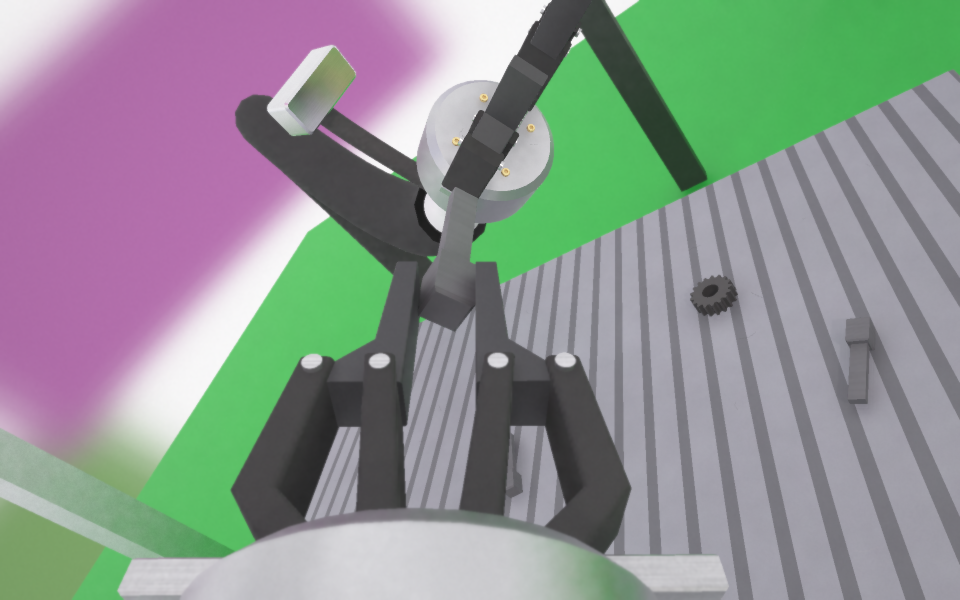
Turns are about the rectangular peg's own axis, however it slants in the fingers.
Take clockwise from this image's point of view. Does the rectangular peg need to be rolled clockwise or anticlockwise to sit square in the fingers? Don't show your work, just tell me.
anticlockwise

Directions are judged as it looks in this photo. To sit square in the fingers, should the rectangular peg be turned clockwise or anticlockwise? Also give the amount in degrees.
anticlockwise, 29 degrees

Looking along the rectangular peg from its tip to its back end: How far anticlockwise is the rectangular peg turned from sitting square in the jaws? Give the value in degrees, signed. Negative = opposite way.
29
